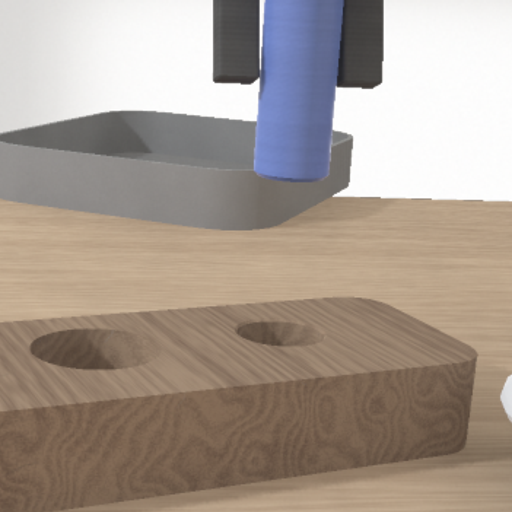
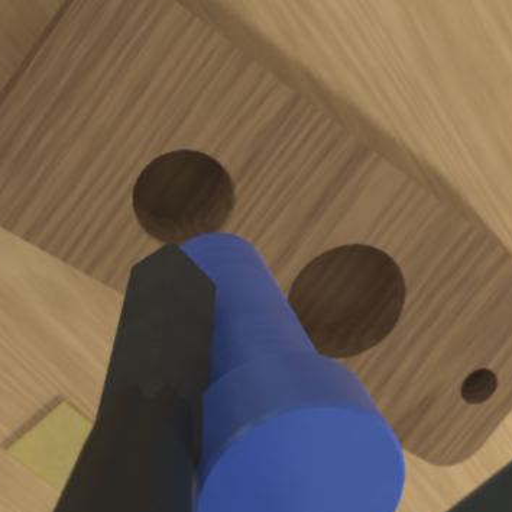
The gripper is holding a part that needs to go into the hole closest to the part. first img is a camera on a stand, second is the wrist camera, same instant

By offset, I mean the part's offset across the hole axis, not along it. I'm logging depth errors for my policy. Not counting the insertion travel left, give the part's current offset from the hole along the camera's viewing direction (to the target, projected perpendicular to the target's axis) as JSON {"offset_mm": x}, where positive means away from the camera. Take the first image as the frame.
{"offset_mm": 1}

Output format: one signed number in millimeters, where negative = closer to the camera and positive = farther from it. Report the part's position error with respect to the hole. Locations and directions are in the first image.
1

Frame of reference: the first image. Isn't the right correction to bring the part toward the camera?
Yes
